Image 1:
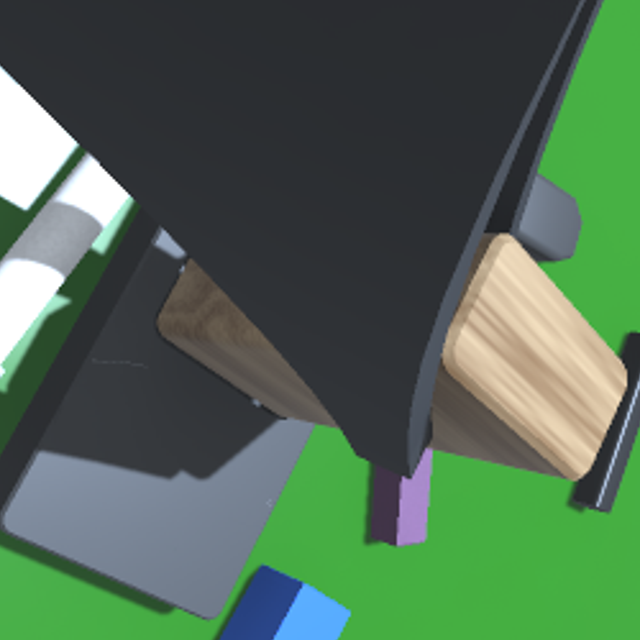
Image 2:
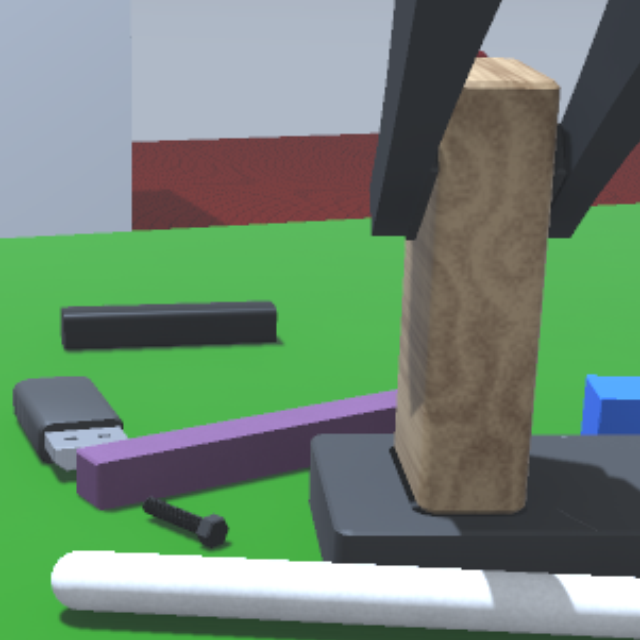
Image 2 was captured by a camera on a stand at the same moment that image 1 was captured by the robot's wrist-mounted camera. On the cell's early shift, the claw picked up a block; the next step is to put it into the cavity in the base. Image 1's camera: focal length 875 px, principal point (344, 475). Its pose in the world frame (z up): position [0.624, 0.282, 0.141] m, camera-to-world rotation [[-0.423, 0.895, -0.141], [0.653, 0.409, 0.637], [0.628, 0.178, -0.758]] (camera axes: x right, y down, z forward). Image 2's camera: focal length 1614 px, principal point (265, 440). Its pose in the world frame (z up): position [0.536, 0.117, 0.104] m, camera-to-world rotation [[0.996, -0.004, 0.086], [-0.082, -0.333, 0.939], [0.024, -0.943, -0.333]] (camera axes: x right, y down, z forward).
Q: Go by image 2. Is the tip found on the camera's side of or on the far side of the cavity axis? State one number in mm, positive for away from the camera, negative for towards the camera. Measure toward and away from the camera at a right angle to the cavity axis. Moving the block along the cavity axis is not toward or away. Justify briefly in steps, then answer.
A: Image 2: tip at (456, 478), cavity at (454, 478)
Image 1: tip at (244, 335), cavity at (246, 336)
Let g be the gap along the axis, d the offset away from image 2's camera, and s the offset to the right in image 2
s ≈ 0.2 mm
In image 2 it looks 0.0 mm out along the axis: 0.94 g + 0.35 d = 0.0
In image 1 it looks -0.2 mm across the axis (down is positive): 0.61 d + 0.79 s = -0.2
Solving: g = 0.2 mm, d = -0.6 mm
Answer: -0.6
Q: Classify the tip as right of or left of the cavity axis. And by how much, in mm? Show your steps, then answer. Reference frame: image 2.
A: Tip at (456, 478), cavity at (454, 478)
Gap along the axis ≈ 0.2 mm
Pushed straight in, it lands at (456, 479)
Its miss has a component of 1.4 px right
Scale that way ≈ 6.23 px/mm
Offset = 1.4 / 6.23 = 0.2 mm
Answer: 0.2 mm right
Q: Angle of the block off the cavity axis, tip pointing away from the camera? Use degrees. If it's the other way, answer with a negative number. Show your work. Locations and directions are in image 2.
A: If it were straight, the block would be seen about 70° from end-on
It's seen about 69° from end-on
Its tail end leans 70 - 69 = 1° towards the camera, so its tip points away from the camera
Answer: 1
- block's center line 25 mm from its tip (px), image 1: (334, 345)
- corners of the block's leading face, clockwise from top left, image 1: (199, 246), (321, 343), (284, 414), (155, 326)
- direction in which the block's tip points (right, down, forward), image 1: [-0.63, -0.18, 0.76]
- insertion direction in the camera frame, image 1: [-0.63, -0.18, 0.76]
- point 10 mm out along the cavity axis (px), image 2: (458, 419)
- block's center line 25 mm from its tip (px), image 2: (466, 329)
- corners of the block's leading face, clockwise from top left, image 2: (397, 447), (484, 447), (521, 513), (424, 513)
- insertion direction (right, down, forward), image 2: [-0.02, 0.94, 0.33]
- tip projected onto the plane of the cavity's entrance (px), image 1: (243, 335)
